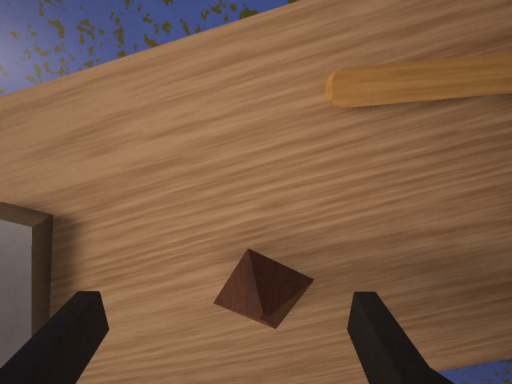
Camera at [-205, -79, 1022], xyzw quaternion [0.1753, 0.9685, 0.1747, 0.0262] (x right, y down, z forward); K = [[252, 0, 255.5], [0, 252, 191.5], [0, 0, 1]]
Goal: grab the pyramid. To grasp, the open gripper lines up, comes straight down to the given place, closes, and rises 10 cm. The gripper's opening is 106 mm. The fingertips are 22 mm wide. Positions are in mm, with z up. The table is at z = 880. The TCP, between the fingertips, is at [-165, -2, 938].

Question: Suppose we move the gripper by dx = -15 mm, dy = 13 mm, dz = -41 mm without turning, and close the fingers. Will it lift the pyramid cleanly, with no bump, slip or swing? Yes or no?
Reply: No

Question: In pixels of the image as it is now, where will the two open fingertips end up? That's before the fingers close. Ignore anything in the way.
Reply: [176, 265] and [355, 265]

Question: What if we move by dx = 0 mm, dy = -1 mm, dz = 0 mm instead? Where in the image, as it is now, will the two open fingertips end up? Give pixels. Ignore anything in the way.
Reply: [103, 310] and [349, 311]
